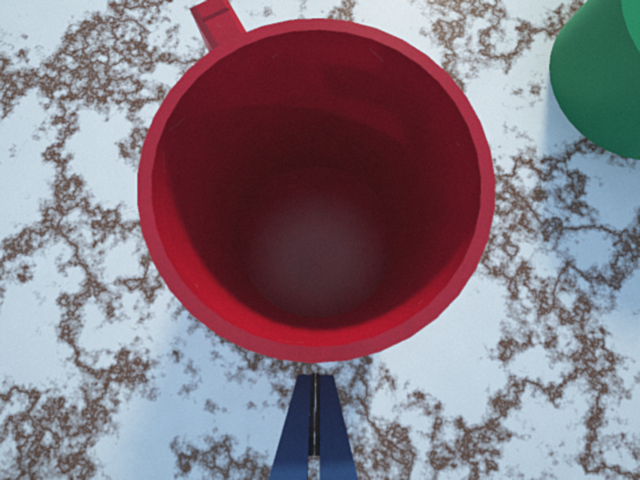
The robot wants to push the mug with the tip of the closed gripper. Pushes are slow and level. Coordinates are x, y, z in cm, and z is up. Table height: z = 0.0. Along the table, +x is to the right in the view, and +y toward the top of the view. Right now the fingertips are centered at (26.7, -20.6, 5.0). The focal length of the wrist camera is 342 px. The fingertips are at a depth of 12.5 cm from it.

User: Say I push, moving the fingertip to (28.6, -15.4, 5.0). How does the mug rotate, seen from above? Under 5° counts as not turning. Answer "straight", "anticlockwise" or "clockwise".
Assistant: anticlockwise
